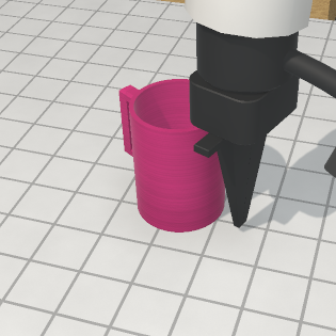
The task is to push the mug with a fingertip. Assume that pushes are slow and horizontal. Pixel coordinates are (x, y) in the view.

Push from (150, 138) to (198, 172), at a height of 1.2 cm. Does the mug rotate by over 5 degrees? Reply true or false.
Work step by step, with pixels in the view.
In the view, it goes mostly right.
The center of mass is at (173, 157). Projected to the push's height, it's at (175, 186).
The push's line passes above the center of mass.
Pushing right, above the center of mass, turns it clockwise.
Answer: true
